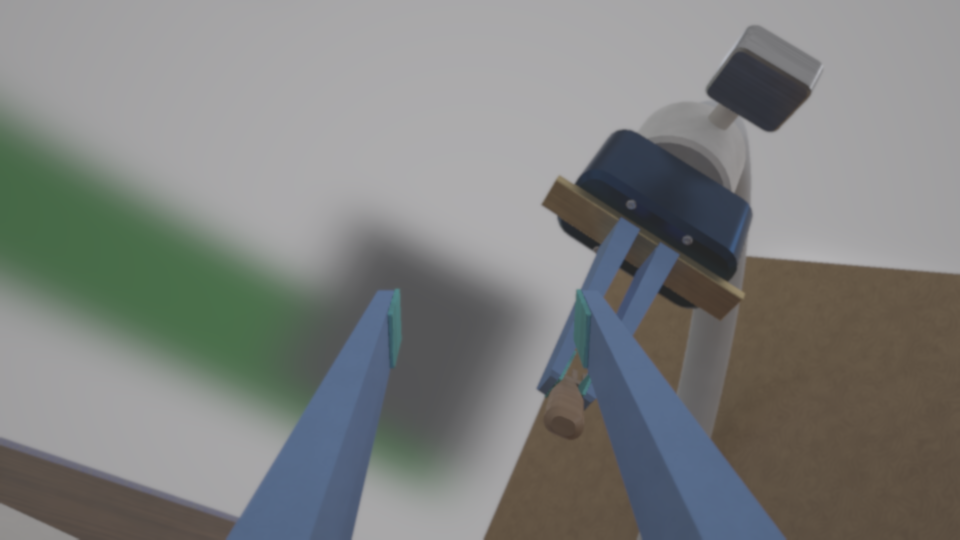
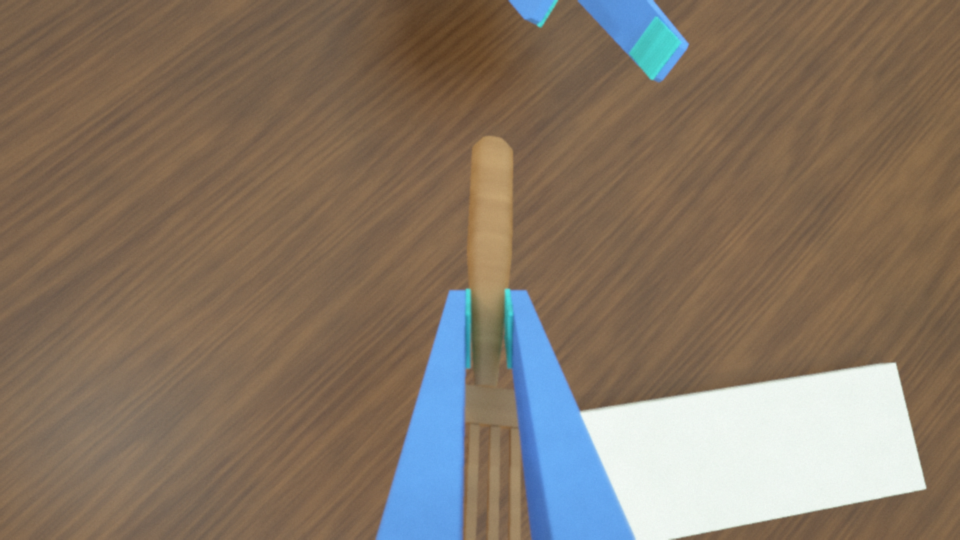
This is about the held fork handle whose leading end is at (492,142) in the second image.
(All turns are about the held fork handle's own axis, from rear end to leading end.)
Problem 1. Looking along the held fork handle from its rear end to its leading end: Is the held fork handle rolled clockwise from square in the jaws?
Yes

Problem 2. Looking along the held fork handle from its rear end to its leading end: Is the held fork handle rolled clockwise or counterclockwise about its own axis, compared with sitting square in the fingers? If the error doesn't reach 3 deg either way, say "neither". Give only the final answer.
Clockwise

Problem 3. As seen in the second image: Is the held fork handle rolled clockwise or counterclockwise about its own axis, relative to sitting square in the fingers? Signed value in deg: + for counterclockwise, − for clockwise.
-11

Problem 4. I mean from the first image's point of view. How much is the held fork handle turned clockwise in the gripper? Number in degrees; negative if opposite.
-11
